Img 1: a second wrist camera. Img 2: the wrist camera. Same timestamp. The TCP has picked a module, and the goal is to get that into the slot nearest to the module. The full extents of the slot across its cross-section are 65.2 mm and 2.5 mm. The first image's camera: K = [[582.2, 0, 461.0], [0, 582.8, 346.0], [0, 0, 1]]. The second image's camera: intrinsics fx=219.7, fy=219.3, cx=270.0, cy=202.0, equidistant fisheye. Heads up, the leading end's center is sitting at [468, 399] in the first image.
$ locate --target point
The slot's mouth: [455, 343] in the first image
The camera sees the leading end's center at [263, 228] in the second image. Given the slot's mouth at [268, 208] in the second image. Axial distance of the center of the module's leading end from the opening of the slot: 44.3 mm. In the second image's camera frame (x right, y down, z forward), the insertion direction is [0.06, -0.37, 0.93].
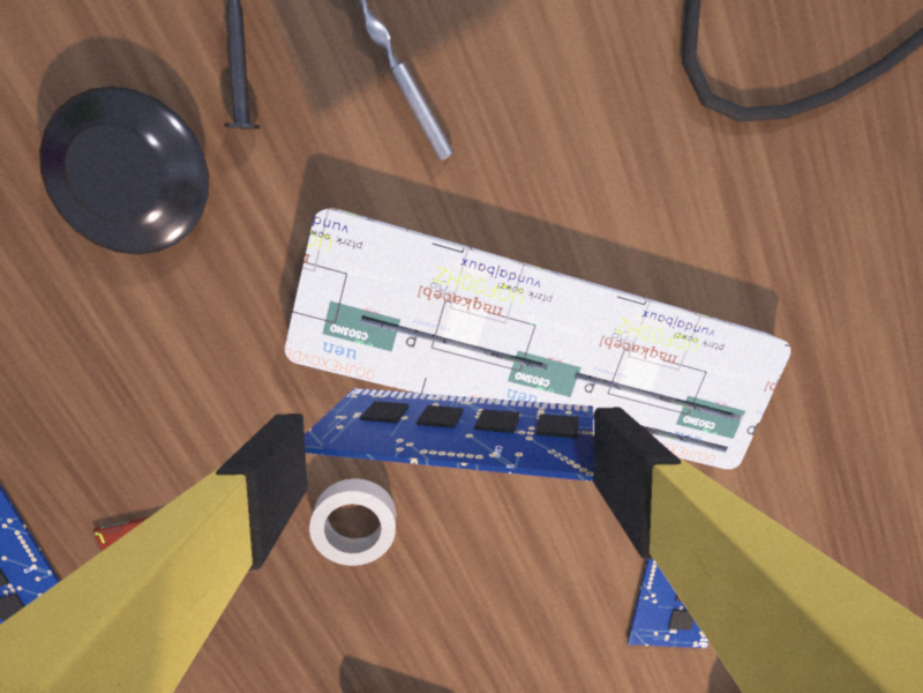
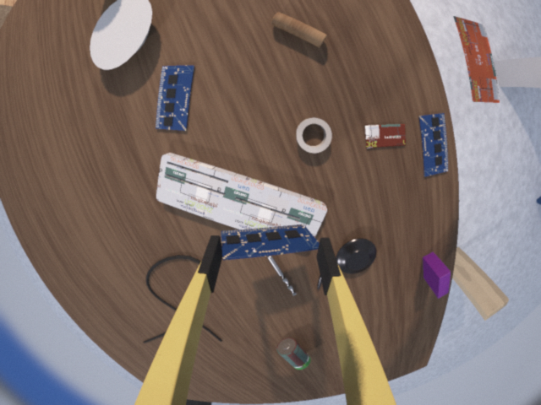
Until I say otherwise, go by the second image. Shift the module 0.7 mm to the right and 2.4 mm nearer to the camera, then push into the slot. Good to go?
No. That move goes the wrong way. Tilt the module's back end 16° to the left and 3° further from the camera, pivoting on its leading end. Roll it 17° clockwise, as seen from its back end. Move the module 0.7 mm to the right and 2.4 mm further from the camera. Then slide it straight in.

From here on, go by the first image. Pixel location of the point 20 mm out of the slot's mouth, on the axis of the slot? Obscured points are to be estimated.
[460, 361]

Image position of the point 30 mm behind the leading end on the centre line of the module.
[440, 451]

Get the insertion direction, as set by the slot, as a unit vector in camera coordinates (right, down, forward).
[-0.08, -0.28, 0.96]

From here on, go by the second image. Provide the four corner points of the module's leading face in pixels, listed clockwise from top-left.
[222, 230], [302, 223], [302, 225], [222, 232]

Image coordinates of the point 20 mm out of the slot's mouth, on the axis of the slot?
[266, 217]

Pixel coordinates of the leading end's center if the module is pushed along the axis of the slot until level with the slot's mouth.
[267, 206]

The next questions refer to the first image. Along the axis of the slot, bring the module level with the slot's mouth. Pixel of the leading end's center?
[457, 350]
